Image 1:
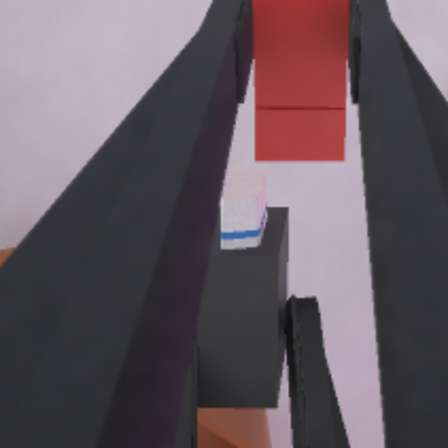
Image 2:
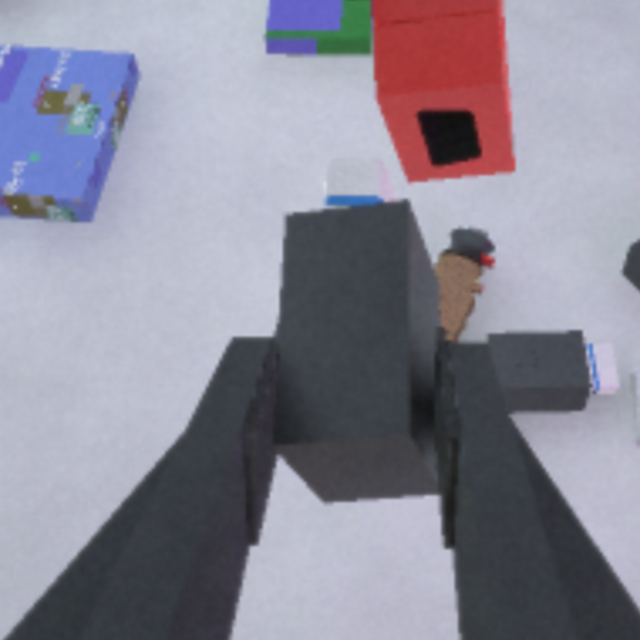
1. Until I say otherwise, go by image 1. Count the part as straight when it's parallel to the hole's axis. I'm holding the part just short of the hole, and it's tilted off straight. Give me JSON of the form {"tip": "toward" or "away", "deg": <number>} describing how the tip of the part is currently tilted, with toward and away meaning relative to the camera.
{"tip": "away", "deg": 11}
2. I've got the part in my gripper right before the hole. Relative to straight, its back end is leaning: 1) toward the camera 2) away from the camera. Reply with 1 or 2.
1
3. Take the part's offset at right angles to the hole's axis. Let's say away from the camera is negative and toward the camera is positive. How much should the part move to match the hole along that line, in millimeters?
-4.8 mm
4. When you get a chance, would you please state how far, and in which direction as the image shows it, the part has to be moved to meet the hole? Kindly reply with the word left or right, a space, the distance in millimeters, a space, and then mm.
right 11.5 mm
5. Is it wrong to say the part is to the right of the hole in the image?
Yes
